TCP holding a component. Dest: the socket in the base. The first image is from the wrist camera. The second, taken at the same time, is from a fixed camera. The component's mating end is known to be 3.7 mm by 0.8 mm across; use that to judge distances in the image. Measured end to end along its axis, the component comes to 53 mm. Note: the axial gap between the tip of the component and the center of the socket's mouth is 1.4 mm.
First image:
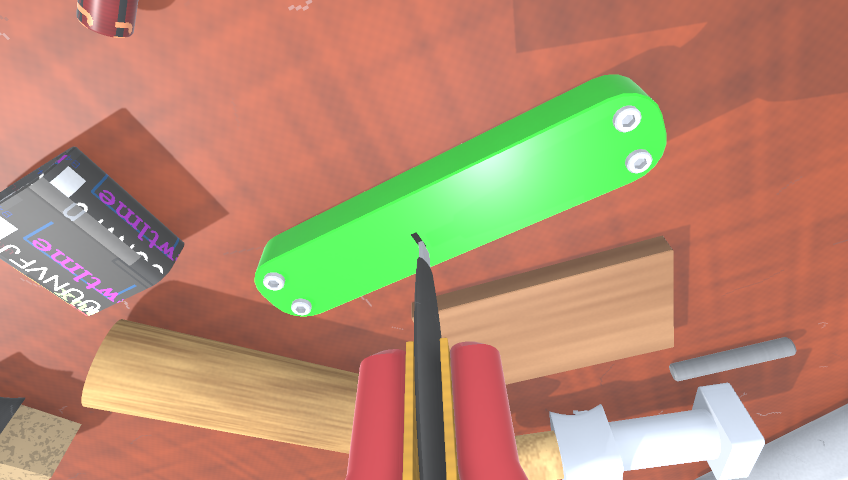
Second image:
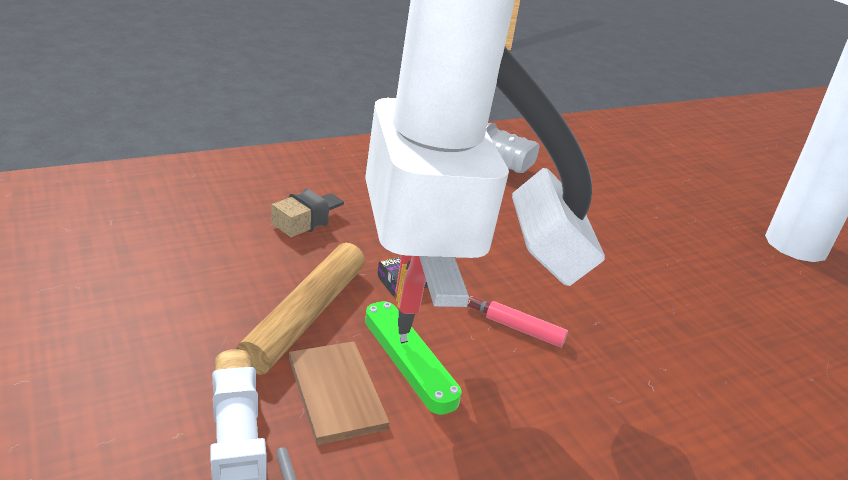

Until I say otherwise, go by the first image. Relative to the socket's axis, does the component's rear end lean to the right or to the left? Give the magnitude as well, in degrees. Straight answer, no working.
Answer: 0 degrees
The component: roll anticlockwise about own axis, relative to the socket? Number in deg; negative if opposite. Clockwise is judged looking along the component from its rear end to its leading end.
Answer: -7
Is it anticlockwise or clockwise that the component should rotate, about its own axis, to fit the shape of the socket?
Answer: Anticlockwise
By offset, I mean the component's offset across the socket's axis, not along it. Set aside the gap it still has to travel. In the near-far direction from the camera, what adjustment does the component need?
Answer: Move it nearer the camera.
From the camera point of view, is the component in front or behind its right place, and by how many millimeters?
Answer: Behind, 0.8 mm
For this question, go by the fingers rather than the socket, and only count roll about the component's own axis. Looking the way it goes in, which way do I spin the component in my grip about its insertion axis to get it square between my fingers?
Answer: Clockwise
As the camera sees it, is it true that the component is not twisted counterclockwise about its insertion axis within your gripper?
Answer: No
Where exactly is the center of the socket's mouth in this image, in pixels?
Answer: (418, 240)
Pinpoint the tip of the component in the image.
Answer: (424, 247)
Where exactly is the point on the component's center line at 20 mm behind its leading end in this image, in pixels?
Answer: (428, 328)
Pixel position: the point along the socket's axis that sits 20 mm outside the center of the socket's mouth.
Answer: (421, 319)
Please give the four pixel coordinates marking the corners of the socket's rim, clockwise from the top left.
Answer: (410, 234), (416, 231), (426, 246), (420, 248)
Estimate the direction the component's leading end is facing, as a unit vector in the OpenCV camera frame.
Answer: [-0.03, -0.63, 0.77]
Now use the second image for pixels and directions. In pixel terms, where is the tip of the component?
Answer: (403, 341)
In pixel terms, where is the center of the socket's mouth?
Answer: (404, 342)
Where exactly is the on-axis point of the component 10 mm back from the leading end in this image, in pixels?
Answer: (405, 327)
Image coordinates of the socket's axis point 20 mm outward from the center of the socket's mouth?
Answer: (408, 313)
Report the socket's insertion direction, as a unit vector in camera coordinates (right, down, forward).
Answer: [-0.12, 0.83, 0.55]
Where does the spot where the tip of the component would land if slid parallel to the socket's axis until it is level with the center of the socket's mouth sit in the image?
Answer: (402, 343)
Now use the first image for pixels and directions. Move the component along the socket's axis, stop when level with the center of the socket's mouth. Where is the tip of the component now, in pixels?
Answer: (423, 243)
